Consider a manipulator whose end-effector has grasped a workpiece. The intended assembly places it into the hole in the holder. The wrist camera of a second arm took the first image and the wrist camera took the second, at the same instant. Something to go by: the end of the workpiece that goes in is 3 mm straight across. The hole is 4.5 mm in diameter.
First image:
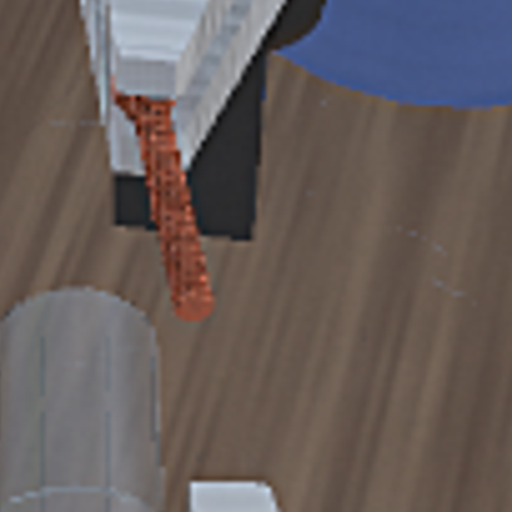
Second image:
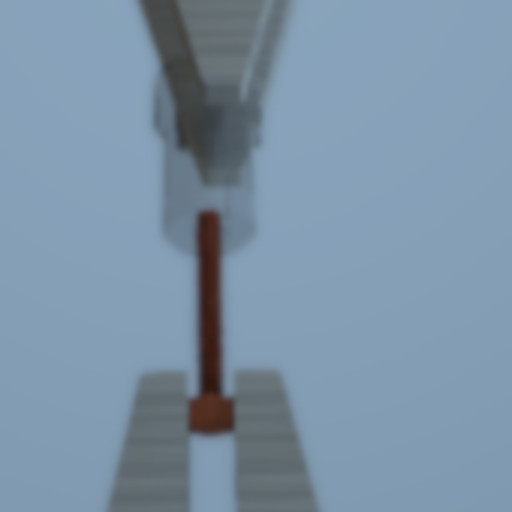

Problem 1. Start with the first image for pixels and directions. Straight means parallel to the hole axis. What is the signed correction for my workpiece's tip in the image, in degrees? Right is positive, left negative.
-7°
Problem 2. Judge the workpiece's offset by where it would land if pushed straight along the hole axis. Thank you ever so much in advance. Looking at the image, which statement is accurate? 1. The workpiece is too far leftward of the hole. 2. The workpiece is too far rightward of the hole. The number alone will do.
2
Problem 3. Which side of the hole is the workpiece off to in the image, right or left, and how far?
Right, 8 mm
